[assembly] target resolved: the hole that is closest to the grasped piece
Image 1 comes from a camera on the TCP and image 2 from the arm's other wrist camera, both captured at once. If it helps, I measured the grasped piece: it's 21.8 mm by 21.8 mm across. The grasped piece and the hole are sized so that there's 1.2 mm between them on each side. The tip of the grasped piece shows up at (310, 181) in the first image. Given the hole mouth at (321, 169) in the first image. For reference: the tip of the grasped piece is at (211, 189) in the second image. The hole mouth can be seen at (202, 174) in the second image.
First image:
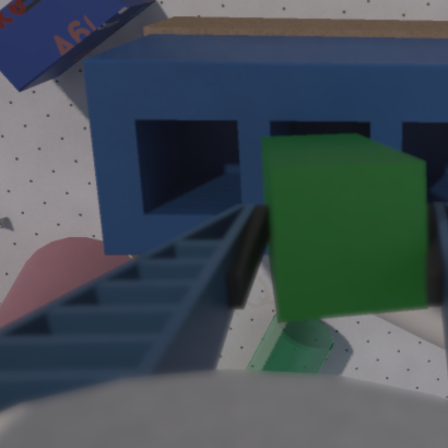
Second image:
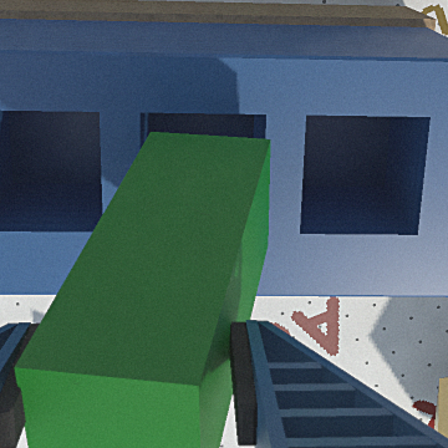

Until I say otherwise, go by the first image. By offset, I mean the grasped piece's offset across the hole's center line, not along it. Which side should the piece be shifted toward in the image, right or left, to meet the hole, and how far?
Right, 1.4 mm

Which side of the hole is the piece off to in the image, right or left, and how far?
Left, 1.4 mm

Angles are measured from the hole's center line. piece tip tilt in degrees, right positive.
-7

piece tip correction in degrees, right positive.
7

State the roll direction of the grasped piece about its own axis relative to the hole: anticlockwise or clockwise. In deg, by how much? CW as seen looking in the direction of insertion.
1 degree anticlockwise

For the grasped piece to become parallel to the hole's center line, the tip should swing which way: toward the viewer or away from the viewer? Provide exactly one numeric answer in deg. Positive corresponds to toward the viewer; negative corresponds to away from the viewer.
14

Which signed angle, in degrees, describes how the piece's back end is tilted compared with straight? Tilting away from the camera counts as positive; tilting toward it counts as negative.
-14°
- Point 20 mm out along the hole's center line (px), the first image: (313, 196)
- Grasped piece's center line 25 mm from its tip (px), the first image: (321, 197)
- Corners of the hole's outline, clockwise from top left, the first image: (269, 120), (370, 121), (370, 215), (273, 215)
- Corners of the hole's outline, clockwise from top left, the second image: (139, 112), (266, 114), (262, 233), (141, 232)
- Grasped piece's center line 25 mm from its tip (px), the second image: (184, 260)
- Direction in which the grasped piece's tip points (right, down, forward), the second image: [0.15, -0.53, 0.83]
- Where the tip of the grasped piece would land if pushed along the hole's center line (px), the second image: (210, 175)
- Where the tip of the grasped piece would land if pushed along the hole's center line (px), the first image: (315, 169)
